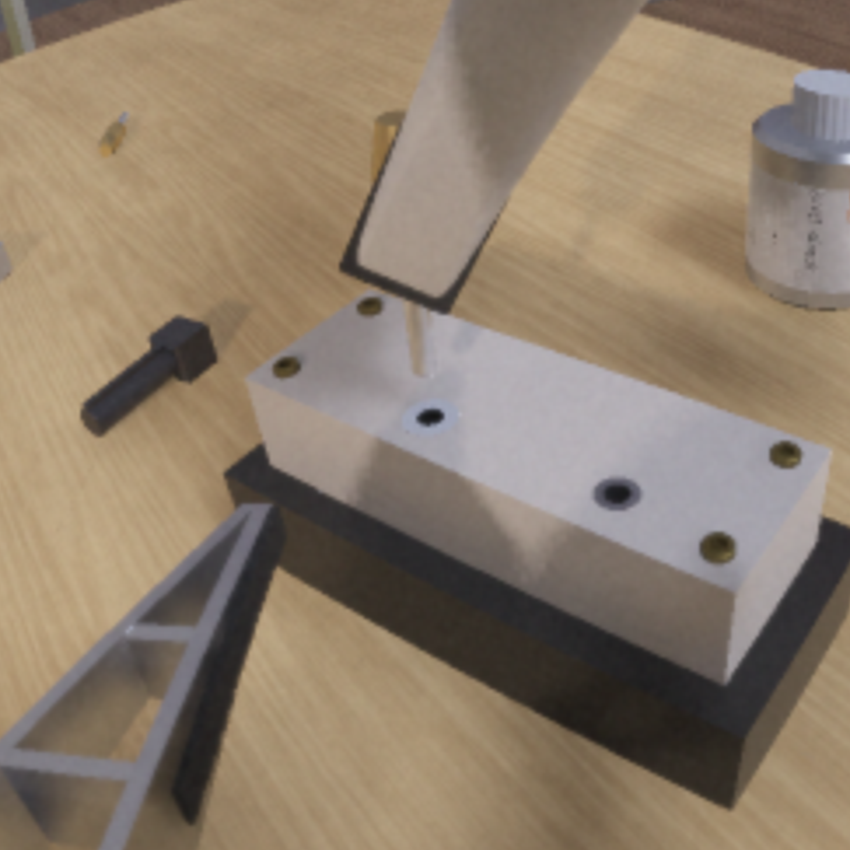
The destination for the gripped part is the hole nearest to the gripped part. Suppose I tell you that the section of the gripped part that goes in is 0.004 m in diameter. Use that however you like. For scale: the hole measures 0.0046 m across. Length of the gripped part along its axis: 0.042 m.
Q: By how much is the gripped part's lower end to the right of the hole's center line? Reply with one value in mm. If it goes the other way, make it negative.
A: 0.3
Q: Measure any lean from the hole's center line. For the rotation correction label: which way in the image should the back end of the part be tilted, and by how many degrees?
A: Left, 1.6°
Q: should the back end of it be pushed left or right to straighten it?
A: left
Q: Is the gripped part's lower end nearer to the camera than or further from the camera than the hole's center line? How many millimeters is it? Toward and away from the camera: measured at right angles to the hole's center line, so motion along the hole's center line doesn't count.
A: further, 1.3 mm
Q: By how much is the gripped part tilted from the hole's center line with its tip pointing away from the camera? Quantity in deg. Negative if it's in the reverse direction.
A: 0.8
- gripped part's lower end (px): (424, 372)
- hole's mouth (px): (430, 417)
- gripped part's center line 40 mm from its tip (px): (397, 134)
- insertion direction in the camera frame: [0.04, 0.76, 0.65]
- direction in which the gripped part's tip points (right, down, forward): [0.01, 0.76, 0.65]
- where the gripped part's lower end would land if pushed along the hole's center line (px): (431, 411)
